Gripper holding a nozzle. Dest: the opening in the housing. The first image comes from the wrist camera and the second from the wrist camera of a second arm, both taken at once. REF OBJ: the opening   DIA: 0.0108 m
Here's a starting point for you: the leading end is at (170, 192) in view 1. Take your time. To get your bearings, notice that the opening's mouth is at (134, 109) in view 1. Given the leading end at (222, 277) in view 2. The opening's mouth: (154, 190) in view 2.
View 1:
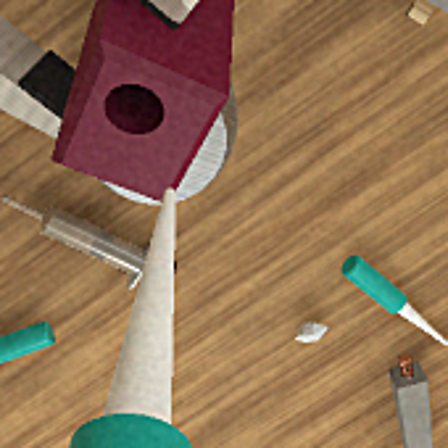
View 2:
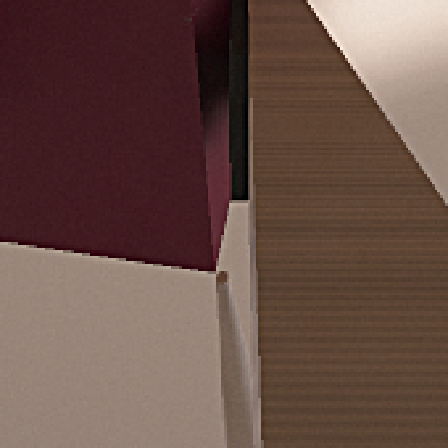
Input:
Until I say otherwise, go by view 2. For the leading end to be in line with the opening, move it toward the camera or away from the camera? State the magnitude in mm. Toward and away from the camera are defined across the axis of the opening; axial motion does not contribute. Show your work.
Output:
View 2: leading end at (222, 277), opening at (154, 190)
View 1: leading end at (170, 192), opening at (134, 109)
Let g be the gap along the axis, d the offset away from view 2's camera, and s the offset to the right in view 2
s ≈ 7.3 mm
In view 2 it looks 12.1 mm out along the axis: 0.63 g - 0.78 d + 0.04 s = 12.1
In view 1 it looks 11.3 mm out along the axis: 0.58 g + 0.41 d - 0.7 s = 11.3
Solving: g = 24.8 mm, d = 4.9 mm
Final answer: Toward, 4.9 mm
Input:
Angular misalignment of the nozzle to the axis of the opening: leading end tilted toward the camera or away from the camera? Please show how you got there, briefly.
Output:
Leading end at (222, 277)
30 mm back along its center line: (242, 413)
If it were straight, that would be at (232, 404)
The difference has a component of 11.5 px toward the camera
At about 7.39 px/mm, that's 11.5 / 7.39 = 1.6 mm
Its tail end leans asin(1.6 / 30) = 3° that way, so its leading end points away from the camera
Final answer: Away
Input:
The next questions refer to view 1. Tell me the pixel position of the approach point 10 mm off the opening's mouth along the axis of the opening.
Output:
(128, 144)
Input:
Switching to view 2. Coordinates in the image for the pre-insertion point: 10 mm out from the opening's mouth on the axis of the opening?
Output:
(161, 247)
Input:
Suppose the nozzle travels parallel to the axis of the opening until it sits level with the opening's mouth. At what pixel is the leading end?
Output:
(211, 148)
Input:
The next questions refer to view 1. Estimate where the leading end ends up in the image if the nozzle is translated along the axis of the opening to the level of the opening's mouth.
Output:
(181, 102)
